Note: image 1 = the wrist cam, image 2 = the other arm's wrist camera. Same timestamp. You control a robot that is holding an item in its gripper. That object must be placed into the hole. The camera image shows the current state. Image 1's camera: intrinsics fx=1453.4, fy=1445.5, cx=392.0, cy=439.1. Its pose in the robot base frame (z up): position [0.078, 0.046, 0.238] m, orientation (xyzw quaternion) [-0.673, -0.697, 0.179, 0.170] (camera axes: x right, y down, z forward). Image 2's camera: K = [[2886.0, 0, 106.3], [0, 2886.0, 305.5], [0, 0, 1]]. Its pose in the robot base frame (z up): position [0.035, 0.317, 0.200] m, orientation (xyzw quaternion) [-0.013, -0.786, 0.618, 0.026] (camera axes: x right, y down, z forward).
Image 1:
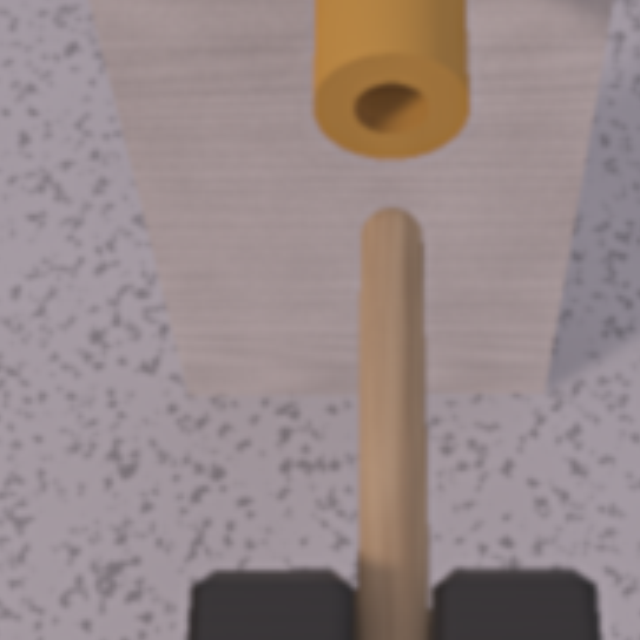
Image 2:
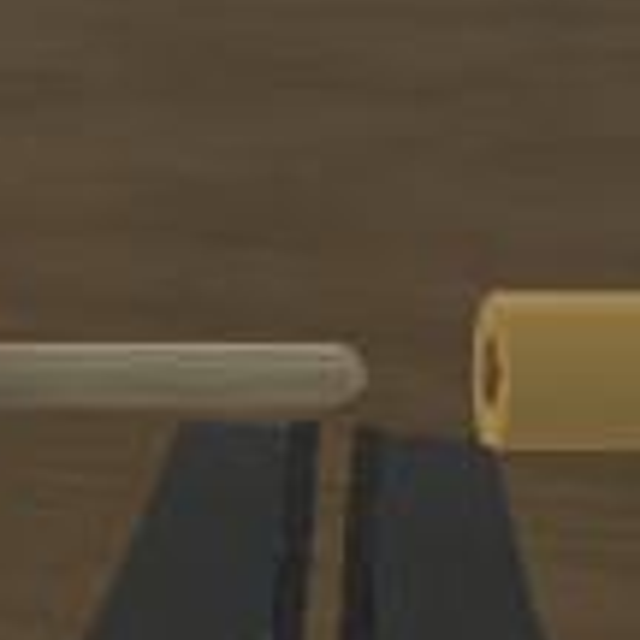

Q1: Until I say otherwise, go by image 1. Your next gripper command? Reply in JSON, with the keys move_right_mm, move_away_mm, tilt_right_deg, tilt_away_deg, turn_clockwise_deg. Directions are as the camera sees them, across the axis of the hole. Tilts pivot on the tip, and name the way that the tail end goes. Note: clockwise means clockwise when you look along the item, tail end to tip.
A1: {"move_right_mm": 0.1, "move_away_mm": -0.3, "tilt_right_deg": 0, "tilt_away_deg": 0, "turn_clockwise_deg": 0}
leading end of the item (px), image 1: (391, 214)
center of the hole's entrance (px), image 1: (391, 109)
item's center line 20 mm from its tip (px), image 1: (392, 395)
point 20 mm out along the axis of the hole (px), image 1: (392, 274)
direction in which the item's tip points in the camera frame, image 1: [-0.01, -0.88, 0.48]
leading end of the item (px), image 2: (363, 374)
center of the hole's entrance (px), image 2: (490, 372)
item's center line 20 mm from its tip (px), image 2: (163, 374)
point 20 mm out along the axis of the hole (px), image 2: (291, 372)
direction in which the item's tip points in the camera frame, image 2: [1.00, 0.00, 0.10]
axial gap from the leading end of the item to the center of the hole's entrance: 12.8 mm
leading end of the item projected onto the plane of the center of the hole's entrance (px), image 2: (490, 374)
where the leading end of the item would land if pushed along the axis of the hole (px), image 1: (390, 111)
